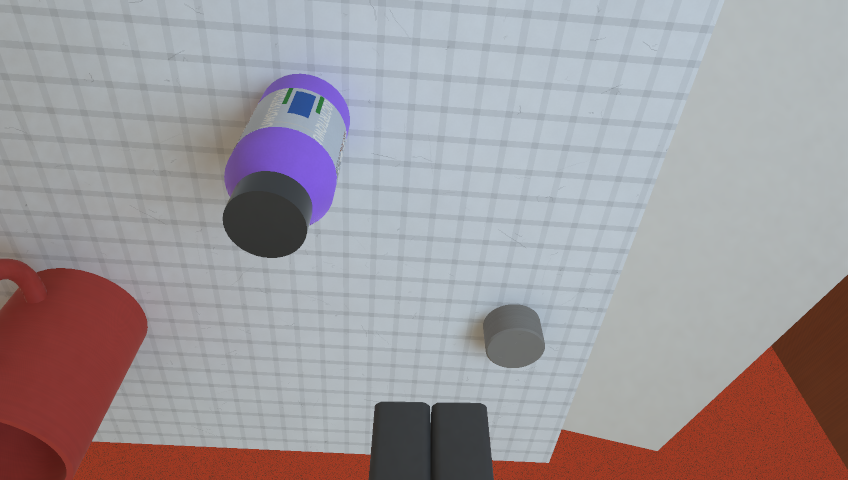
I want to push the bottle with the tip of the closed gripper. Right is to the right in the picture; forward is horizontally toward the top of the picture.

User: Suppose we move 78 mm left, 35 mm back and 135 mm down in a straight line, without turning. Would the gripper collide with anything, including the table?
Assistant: Yes
